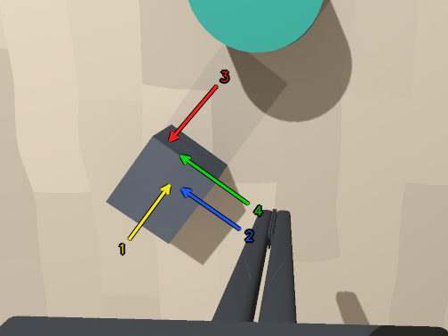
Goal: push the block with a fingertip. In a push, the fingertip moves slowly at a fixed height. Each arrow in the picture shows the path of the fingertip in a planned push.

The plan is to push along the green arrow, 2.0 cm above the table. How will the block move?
It slides, and turns counterclockwise by about 40° (seen from above).
